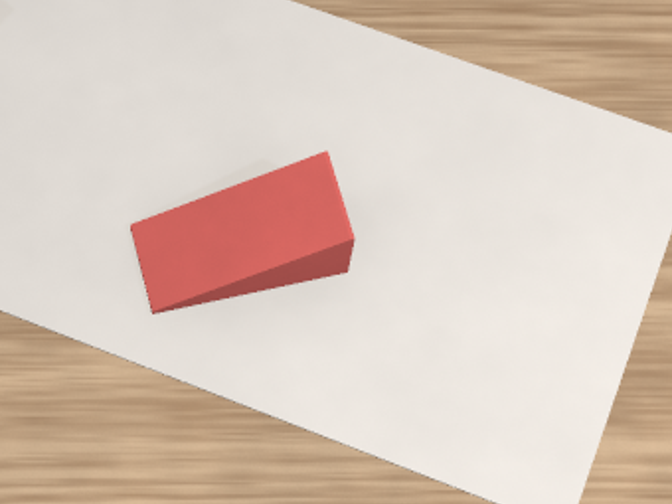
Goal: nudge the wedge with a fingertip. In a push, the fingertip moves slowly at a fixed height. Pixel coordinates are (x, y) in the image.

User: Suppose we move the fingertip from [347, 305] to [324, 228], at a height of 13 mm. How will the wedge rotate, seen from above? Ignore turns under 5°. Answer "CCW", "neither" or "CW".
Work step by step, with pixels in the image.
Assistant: In the image, it goes mostly up.
The center of mass is at [267, 232].
The push's line passes right of the center of mass.
Pushing up, right of the center of mass, turns it counterclockwise.
Answer: CCW
